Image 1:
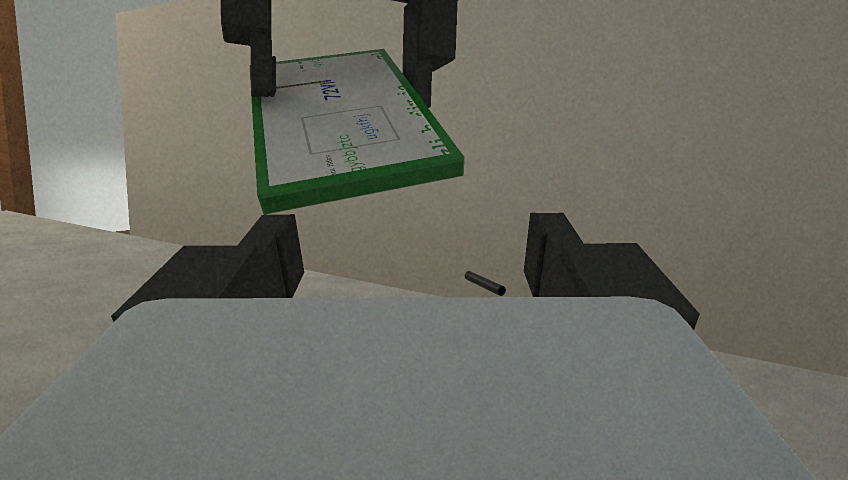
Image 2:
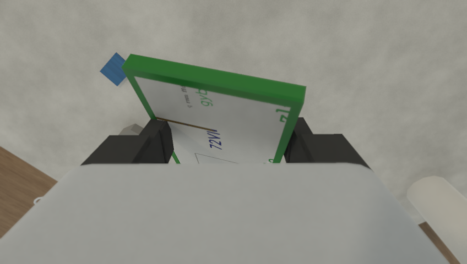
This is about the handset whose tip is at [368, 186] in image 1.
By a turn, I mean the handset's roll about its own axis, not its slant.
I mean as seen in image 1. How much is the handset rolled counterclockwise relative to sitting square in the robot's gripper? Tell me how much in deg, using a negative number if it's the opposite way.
+15

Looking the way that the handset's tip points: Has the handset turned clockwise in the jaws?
yes

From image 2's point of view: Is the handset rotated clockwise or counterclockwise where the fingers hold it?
clockwise

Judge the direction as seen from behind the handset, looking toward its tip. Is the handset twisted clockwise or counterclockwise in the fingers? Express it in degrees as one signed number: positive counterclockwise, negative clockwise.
-15
